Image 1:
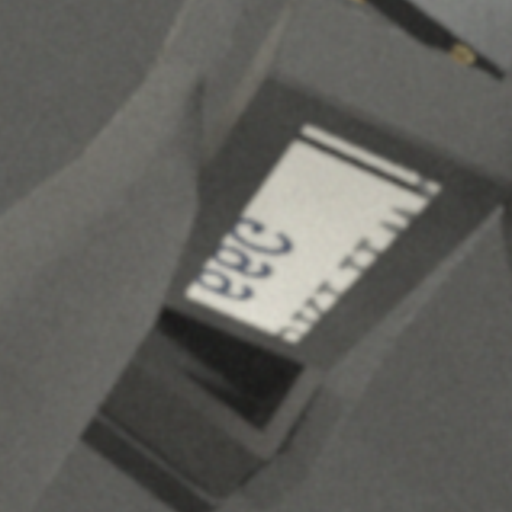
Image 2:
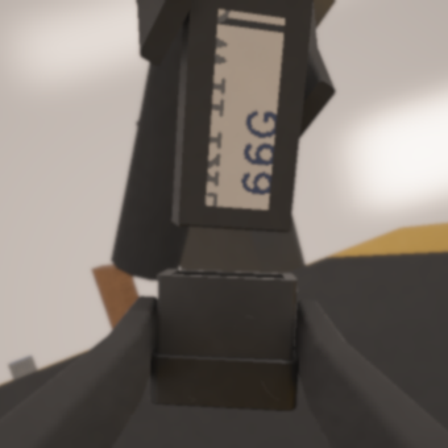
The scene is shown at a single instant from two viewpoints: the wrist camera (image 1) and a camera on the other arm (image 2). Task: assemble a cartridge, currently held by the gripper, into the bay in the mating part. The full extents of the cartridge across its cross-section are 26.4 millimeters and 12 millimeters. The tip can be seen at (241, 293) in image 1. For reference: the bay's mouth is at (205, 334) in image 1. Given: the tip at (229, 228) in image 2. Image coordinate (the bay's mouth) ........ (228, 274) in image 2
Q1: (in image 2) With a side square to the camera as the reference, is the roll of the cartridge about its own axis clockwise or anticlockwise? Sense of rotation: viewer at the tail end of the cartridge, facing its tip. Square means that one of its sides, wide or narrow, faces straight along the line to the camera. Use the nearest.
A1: anticlockwise

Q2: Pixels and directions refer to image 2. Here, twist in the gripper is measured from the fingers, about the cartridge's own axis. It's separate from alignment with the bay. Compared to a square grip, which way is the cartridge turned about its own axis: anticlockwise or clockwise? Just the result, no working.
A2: clockwise

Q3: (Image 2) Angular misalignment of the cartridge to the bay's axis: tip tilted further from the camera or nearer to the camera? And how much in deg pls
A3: further, 2 degrees

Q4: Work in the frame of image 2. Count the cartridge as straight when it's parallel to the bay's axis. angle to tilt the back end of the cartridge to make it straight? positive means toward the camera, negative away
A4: -2°

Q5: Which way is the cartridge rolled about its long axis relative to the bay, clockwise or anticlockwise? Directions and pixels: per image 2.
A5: anticlockwise

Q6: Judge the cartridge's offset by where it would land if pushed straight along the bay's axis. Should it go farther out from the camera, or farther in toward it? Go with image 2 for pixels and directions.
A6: Farther out from the camera, 2.1 mm.
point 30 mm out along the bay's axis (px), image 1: (288, 248)
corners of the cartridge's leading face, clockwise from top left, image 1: (163, 219), (342, 297), (321, 369), (135, 289)
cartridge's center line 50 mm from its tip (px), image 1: (408, 84)
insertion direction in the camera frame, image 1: [-0.39, 0.46, 0.80]
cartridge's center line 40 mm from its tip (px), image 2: (243, 47)
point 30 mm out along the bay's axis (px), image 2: (232, 147)
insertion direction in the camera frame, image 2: [-0.03, 0.99, 0.16]
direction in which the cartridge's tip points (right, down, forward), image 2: [-0.07, 0.98, 0.20]
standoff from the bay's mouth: 11.2 mm
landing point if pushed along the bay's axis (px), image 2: (228, 275)
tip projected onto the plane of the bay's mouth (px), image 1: (213, 323)
